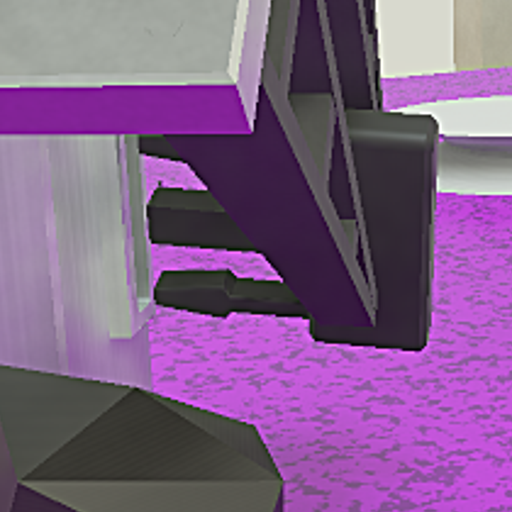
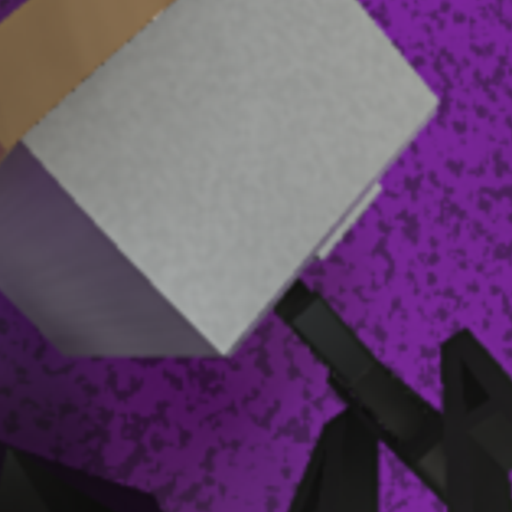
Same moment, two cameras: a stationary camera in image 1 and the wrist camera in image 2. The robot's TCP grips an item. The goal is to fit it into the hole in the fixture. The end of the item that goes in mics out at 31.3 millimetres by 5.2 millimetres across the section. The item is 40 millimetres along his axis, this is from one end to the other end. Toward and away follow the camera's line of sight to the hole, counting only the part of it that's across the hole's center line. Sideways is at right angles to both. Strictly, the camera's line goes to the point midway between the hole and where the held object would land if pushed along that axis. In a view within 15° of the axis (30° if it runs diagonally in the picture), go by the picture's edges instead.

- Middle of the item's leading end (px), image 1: (151, 214)
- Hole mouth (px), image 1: (136, 198)
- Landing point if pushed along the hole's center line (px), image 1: (129, 214)
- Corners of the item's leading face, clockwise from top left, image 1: (147, 116), (164, 286), (154, 306), (137, 135)
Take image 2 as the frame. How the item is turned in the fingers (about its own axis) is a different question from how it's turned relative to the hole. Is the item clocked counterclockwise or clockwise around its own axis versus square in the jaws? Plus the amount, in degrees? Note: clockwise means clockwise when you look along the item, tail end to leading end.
Clockwise, 24.8°
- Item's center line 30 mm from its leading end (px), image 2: (408, 428)
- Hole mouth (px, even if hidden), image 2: (281, 243)
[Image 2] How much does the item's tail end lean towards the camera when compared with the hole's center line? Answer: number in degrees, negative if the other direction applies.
-4.6
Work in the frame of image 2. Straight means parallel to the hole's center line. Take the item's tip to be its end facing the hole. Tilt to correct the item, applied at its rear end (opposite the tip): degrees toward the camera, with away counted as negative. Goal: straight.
4.6°
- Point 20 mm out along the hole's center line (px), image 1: (273, 197)
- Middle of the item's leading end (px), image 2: (275, 282)
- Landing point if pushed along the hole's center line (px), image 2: (259, 264)
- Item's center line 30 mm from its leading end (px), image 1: (363, 232)
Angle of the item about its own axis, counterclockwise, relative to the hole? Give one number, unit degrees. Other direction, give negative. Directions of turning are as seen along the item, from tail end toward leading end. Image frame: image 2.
20.1
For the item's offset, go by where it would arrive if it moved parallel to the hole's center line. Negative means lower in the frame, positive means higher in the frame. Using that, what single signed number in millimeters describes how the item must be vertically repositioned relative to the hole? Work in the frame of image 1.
+2 mm
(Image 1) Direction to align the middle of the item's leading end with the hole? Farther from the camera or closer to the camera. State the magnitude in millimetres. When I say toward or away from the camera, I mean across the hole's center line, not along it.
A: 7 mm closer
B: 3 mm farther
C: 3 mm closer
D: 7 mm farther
B
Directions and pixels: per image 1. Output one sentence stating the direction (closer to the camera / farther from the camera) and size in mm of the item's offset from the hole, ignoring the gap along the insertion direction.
The item is 3 mm closer to the camera.
